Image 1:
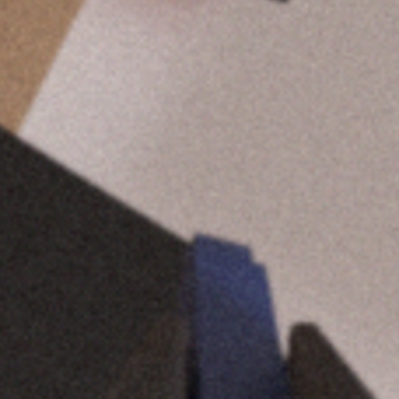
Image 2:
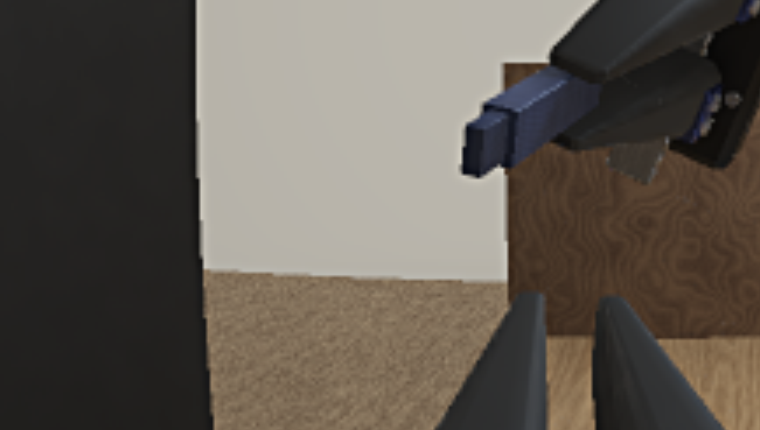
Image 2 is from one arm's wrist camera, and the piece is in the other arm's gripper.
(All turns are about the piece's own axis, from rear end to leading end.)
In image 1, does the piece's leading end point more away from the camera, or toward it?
Away
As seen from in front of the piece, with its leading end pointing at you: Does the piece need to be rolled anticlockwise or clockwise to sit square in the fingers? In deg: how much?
Clockwise, 13°
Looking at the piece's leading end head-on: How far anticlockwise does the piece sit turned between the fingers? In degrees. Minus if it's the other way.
13
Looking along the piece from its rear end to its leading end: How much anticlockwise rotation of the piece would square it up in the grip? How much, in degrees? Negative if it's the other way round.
13
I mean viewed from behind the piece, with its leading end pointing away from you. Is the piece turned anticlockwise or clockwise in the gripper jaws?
Clockwise
